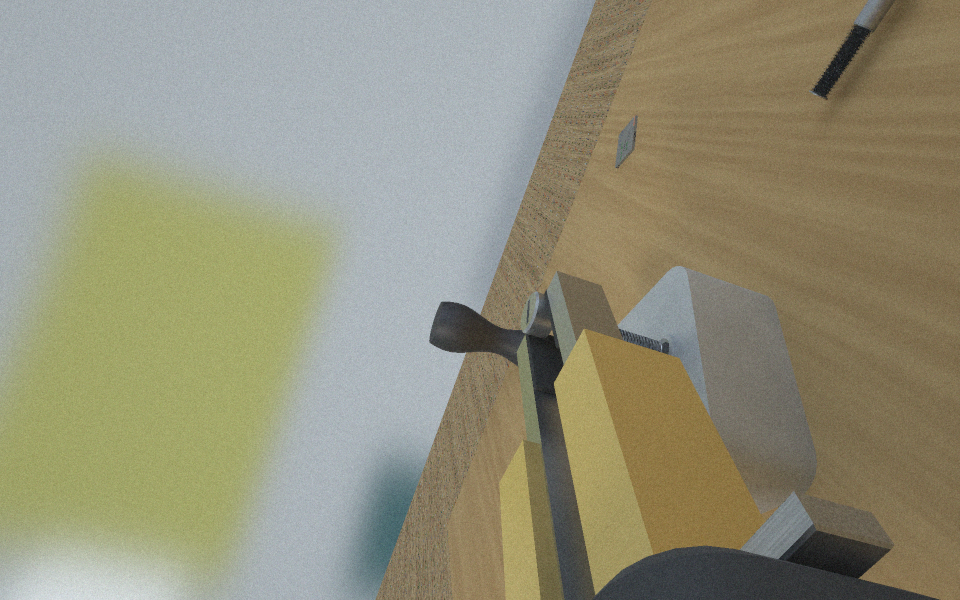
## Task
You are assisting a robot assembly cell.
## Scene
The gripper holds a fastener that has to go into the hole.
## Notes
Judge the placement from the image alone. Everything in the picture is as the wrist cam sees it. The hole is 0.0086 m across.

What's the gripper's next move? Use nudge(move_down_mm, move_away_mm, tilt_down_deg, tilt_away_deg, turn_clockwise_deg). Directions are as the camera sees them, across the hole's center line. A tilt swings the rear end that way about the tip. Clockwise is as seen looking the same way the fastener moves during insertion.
nudge(-0.1, 0.1, 0, 0, 0)

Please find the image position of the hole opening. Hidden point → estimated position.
[660, 352]

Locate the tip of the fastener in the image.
[656, 351]

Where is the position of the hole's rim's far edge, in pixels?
[655, 350]

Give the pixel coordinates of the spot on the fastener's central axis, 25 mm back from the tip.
[595, 332]

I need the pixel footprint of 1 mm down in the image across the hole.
2.7

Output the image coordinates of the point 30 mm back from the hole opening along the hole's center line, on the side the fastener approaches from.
[587, 329]

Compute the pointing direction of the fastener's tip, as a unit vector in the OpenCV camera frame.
[0.94, 0.29, 0.20]

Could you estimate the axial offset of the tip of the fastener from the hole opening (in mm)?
1.6 mm

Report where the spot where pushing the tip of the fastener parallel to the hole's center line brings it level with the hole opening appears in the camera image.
[660, 352]
